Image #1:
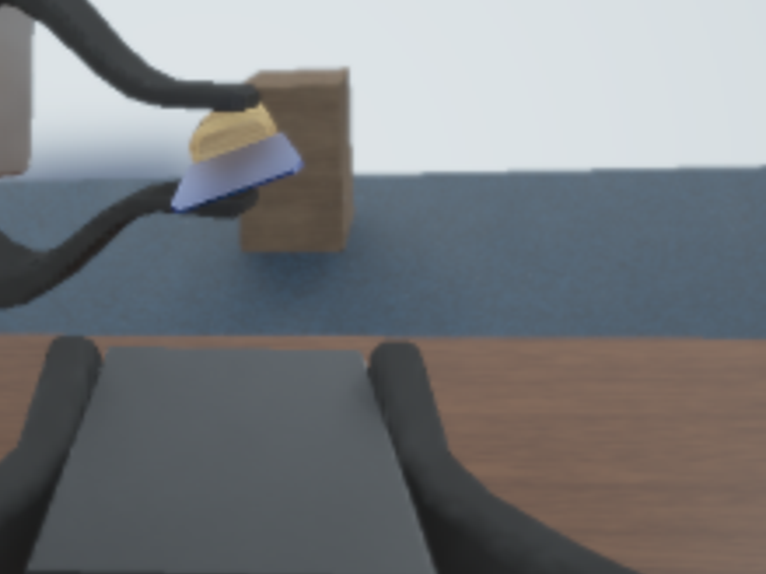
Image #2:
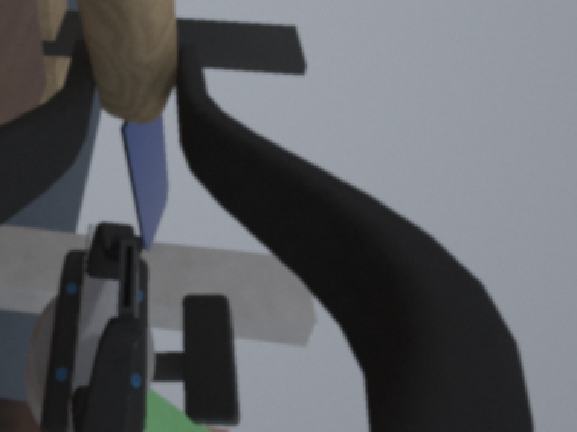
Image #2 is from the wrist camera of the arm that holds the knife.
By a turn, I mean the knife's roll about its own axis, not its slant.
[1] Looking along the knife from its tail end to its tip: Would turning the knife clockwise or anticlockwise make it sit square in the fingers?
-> Anticlockwise

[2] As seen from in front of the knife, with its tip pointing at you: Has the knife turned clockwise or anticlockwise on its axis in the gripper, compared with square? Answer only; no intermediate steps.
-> Anticlockwise
